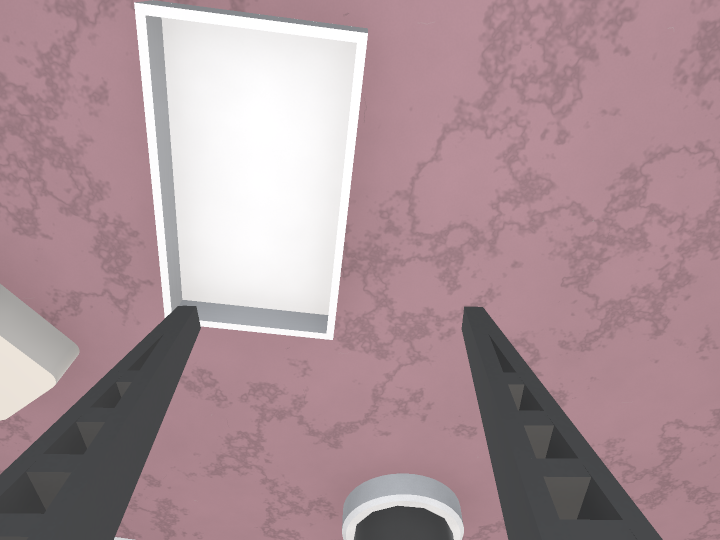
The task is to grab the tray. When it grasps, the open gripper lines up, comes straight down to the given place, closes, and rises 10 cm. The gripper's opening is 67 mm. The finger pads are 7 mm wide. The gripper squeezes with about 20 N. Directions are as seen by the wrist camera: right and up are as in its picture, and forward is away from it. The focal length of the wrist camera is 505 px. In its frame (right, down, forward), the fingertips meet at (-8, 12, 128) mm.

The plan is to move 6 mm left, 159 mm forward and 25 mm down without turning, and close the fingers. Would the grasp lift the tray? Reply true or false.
false

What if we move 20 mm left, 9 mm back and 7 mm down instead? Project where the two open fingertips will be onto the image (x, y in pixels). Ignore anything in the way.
(102, 347) and (384, 349)

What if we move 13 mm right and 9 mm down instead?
(248, 350) and (512, 351)
